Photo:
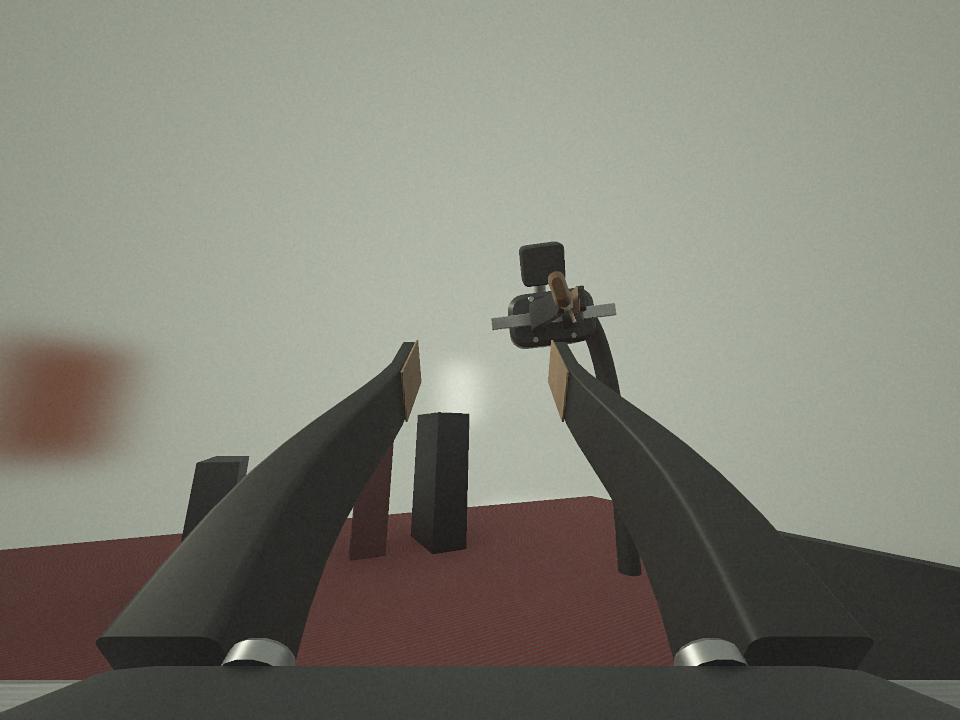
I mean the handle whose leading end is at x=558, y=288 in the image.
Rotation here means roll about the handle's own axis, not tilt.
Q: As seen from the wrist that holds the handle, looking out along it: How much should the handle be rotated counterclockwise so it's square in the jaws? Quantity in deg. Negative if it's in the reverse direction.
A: +11.9
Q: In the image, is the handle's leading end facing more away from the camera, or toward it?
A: Toward
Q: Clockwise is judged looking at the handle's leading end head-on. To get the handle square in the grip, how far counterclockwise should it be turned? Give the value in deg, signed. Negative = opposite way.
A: -11.9
